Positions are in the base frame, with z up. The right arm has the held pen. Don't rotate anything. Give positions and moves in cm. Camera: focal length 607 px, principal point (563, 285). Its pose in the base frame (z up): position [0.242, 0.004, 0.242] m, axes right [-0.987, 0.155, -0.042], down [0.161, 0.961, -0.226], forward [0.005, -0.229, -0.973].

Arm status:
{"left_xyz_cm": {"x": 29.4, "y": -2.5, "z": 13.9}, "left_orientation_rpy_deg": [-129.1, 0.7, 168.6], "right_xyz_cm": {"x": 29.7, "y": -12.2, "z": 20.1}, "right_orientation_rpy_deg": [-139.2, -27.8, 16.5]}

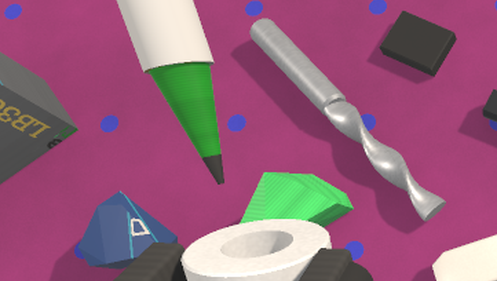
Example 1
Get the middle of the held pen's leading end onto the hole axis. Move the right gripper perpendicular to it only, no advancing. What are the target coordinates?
{"x": 29.4, "y": -12.2, "z": 20.0}
